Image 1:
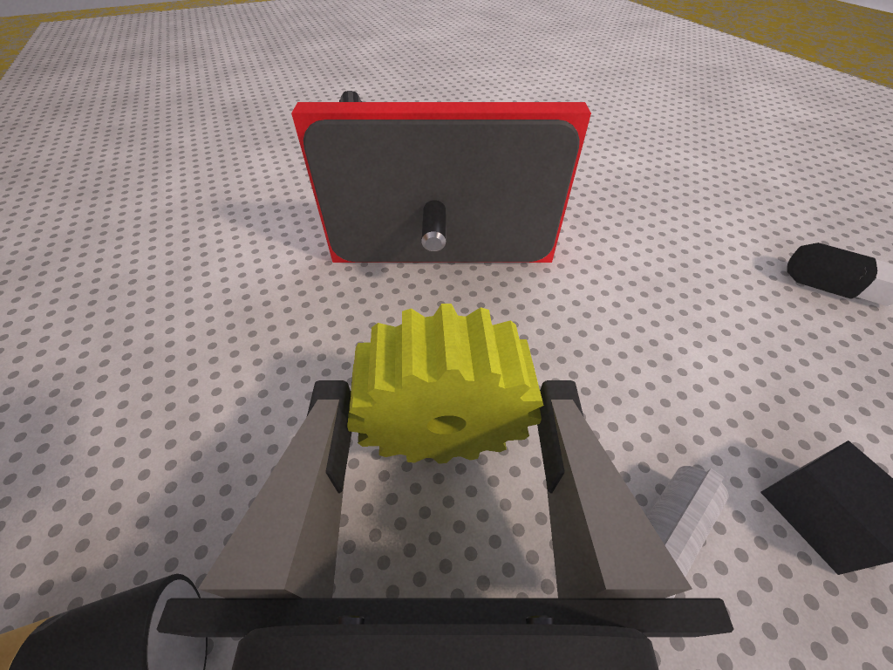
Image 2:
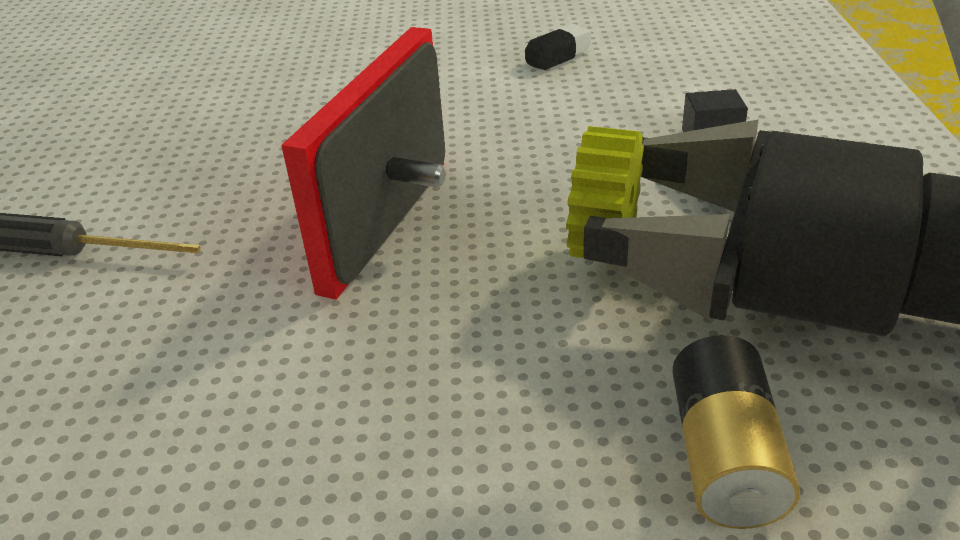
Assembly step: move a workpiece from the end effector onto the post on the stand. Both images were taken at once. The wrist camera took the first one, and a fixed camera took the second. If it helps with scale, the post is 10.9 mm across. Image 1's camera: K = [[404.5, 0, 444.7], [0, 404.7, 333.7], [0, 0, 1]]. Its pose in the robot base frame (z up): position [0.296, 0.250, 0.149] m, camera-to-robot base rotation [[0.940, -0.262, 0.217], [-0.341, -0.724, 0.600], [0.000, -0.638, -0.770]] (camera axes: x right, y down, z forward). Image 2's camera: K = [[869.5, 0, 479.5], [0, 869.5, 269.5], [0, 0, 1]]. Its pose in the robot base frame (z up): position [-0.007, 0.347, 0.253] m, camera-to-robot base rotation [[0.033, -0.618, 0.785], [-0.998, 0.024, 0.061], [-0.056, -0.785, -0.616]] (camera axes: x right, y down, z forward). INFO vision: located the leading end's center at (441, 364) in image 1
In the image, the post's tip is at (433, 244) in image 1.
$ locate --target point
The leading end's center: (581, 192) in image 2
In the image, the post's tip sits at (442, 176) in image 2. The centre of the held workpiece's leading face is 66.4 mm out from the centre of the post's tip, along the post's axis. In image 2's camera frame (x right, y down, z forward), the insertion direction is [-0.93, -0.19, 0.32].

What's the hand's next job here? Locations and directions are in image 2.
Swing the workpiece's rear end 2 degrees toward the bottom of the picture and 3 degrees to the near side, pivoting on its leading end. Move the workpiece 0.35 cm toward the bottom of the picture and 0.26 cm to the near side. Then slide it straight on.
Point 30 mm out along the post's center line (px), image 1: (432, 291)
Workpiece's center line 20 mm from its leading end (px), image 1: (446, 417)
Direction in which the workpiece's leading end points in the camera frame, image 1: [-0.07, -0.77, 0.64]
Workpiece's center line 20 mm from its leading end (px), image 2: (625, 197)
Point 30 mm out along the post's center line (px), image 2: (502, 186)
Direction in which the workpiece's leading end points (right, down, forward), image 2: [-0.95, -0.15, 0.28]
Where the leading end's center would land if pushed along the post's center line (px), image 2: (445, 169)
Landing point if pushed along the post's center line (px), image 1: (442, 241)
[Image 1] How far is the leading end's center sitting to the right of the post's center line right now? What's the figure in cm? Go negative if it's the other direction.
0.40
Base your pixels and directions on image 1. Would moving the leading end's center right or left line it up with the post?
Left
